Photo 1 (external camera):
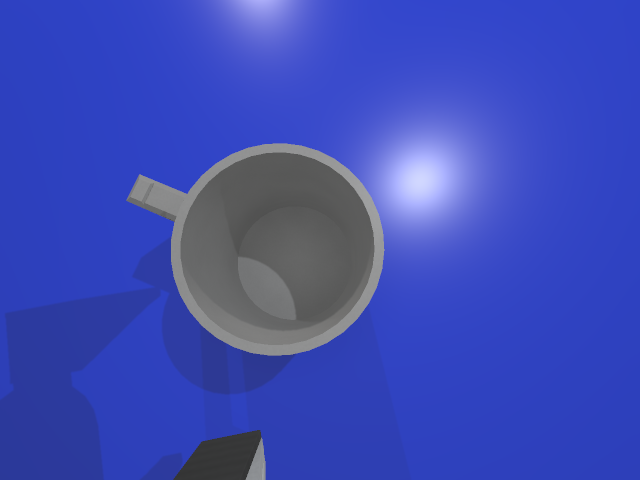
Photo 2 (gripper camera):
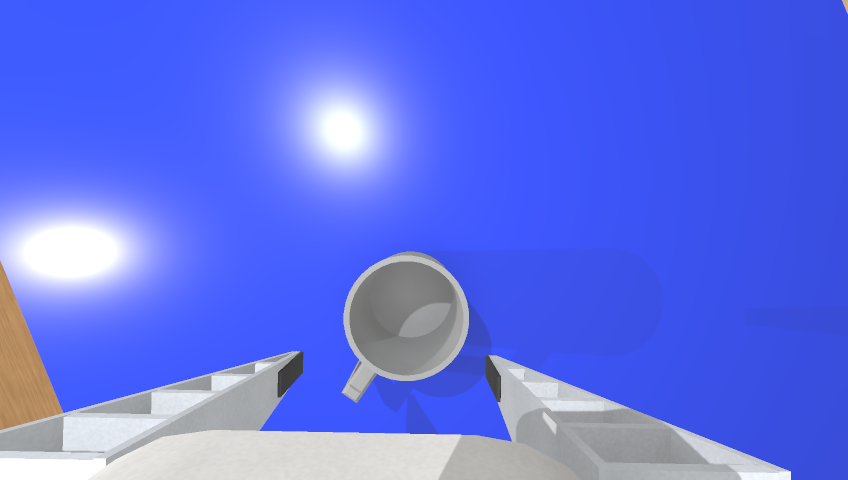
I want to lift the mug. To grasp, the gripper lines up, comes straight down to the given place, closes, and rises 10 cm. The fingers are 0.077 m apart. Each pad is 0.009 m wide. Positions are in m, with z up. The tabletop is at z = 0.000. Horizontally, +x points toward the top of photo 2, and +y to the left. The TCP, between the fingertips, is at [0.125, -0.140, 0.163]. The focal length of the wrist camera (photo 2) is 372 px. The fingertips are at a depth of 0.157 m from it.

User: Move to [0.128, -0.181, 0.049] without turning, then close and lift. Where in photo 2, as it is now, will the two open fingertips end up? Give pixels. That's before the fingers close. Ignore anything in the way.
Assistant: [407, 307] and [513, 309]

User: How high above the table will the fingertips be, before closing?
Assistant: 0.049 m

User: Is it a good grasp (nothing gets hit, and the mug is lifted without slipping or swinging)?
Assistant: Yes.

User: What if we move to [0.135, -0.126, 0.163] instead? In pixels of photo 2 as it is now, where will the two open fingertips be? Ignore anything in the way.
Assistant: [268, 337] and [450, 341]

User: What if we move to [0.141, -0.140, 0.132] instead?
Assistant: [322, 309] and [474, 312]

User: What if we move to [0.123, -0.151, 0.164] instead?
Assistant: [327, 367] and [511, 371]

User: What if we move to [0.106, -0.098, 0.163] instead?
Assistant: [203, 408] and [386, 411]

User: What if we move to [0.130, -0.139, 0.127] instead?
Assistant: [323, 329] and [471, 332]

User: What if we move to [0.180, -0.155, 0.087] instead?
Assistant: [365, 234] and [488, 237]
